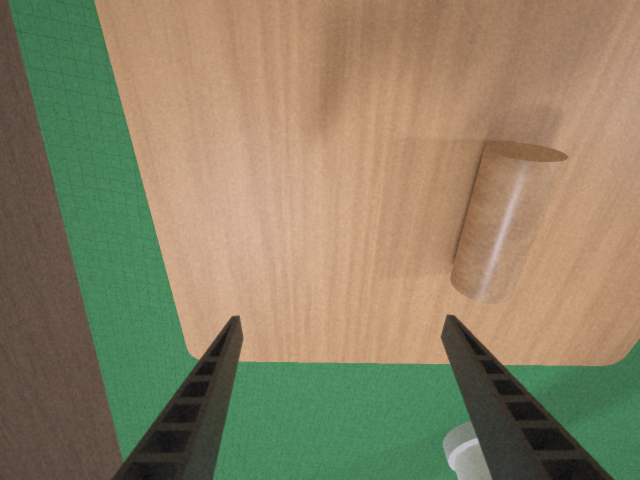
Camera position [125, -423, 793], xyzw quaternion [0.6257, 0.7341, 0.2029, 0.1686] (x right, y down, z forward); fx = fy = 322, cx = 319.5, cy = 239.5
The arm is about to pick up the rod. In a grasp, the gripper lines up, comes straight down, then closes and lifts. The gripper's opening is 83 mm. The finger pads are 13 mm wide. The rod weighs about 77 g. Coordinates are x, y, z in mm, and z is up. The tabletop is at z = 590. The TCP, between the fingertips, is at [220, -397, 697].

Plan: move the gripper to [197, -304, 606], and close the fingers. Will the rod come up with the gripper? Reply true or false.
true

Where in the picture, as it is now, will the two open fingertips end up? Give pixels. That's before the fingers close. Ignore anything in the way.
[418, 213] and [546, 213]

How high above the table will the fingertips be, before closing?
16 mm
